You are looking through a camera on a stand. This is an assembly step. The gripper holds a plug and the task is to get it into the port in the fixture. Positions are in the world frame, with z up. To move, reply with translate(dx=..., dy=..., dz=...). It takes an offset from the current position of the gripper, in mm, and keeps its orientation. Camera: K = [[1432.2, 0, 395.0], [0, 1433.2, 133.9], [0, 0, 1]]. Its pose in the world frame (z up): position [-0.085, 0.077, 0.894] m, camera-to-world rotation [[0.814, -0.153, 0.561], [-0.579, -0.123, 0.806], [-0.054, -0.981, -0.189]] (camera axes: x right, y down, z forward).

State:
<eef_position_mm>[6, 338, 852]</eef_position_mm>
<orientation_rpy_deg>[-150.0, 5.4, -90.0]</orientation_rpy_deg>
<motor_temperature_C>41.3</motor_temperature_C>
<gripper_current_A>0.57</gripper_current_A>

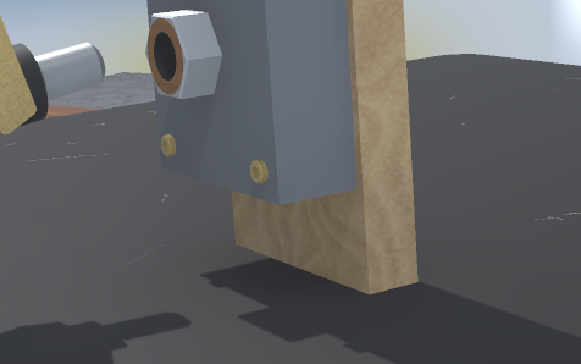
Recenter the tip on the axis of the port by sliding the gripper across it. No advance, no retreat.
translate(dx=0, dy=-15, dz=1)
